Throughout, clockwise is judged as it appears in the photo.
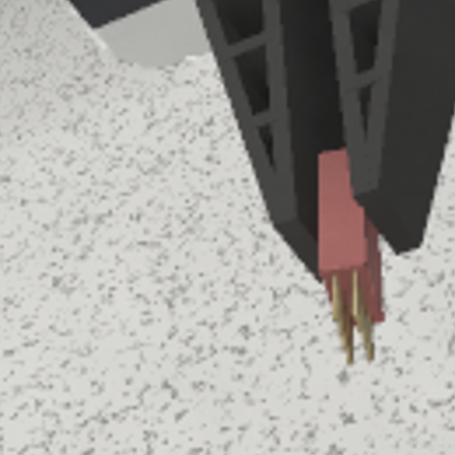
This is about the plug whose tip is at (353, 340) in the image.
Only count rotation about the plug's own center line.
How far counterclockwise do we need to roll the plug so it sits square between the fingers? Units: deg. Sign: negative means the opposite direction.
14
